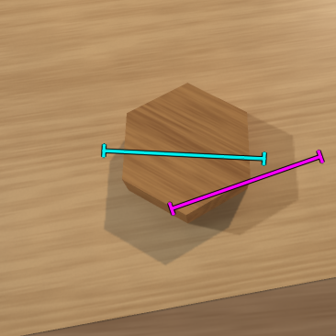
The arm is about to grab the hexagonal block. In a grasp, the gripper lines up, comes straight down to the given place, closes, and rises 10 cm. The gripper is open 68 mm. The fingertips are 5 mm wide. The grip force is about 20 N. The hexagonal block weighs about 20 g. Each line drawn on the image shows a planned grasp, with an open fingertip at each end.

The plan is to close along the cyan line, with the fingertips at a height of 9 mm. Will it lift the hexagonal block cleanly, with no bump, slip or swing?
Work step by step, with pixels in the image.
Open fingertips: [103, 150] and [264, 158]
Way in: clear.
The fingers overlap it by 6 mm from their tips.
Width at the pads: 50 mm
Once gripped, the pads press on it head-on.
Weight: about 20 g
Center of mass: [187, 151], 2 mm horizontally from the middle of where it's gripped
The pads can hold that.
Answer: Yes.
